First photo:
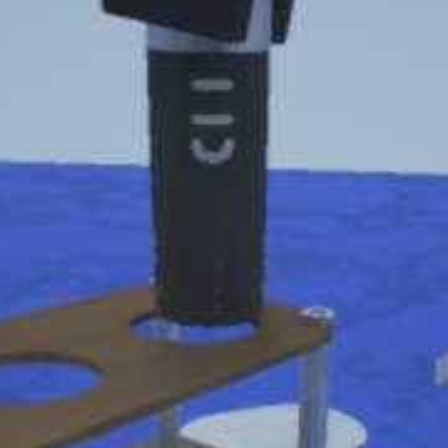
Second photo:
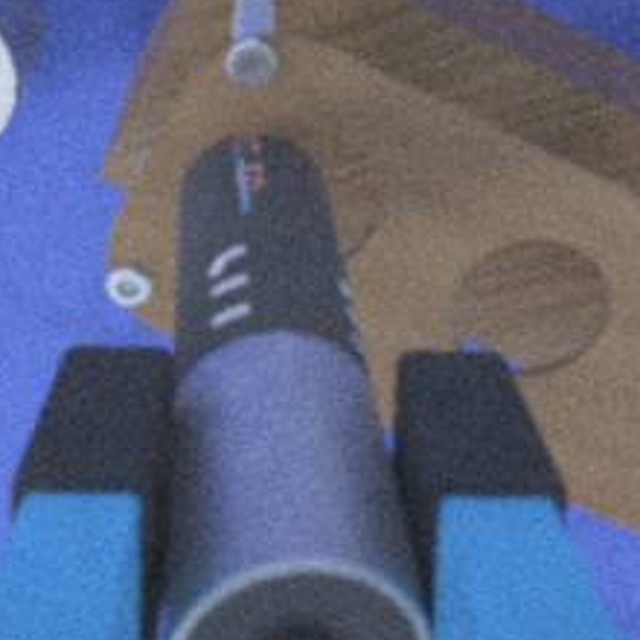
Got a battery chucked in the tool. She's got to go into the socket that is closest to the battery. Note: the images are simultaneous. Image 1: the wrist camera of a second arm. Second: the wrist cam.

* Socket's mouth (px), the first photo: (194, 322)
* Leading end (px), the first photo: (209, 310)
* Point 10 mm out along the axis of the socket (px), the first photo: (193, 261)
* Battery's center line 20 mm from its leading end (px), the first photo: (208, 188)
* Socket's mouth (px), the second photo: (296, 203)
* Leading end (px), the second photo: (252, 198)
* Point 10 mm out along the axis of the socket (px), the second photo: (298, 247)
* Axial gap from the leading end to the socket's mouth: 1 mm
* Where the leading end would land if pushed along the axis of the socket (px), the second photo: (252, 195)
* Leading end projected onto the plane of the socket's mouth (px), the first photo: (209, 314)
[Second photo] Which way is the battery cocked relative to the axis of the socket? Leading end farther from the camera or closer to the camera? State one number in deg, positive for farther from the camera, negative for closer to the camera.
+1
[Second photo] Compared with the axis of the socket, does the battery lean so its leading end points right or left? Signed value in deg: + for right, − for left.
-4
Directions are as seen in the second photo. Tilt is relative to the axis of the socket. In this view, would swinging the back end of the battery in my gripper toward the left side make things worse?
No
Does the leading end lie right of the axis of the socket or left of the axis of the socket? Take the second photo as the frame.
Left
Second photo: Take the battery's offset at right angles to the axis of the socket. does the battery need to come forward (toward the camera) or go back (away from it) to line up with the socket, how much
back, 1 mm
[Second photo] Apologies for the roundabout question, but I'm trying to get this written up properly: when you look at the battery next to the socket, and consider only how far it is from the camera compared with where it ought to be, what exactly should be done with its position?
Move it farther from the camera
